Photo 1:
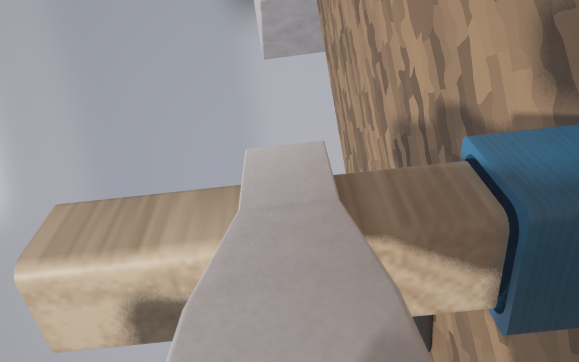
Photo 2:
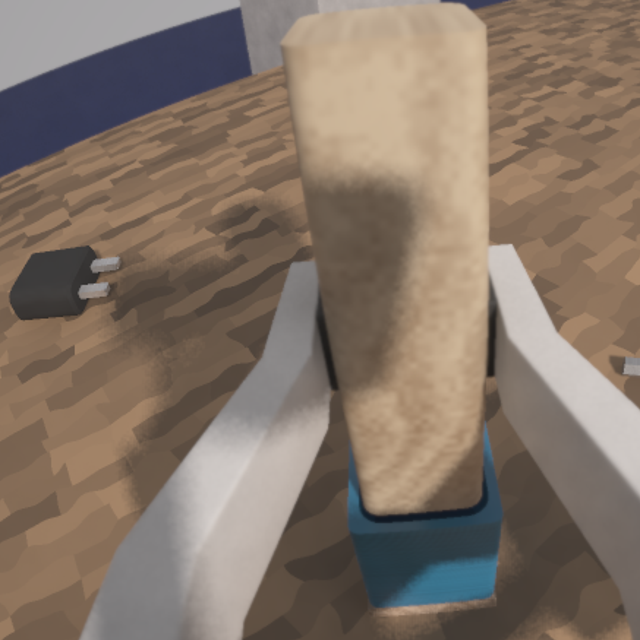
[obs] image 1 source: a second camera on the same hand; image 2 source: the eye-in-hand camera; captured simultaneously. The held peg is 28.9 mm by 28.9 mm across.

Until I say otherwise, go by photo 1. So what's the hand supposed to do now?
It's lined up and straight, so slide it straight in.
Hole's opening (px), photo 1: x=483, y=231
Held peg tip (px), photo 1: x=477, y=232
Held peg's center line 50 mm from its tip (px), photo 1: x=280, y=252
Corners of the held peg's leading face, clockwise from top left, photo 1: x=462, y=154, x=511, y=219, x=494, y=316, x=453, y=241
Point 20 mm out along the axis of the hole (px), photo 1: x=403, y=239
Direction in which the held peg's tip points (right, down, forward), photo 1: [0.99, -0.11, -0.01]
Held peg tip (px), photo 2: x=419, y=465
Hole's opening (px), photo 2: x=421, y=468
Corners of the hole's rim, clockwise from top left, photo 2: x=359, y=427, x=474, y=417, x=492, y=513, x=358, y=524
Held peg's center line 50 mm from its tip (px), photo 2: x=406, y=312
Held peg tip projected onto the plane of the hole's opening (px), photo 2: x=419, y=468
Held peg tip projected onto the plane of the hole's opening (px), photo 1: x=482, y=231
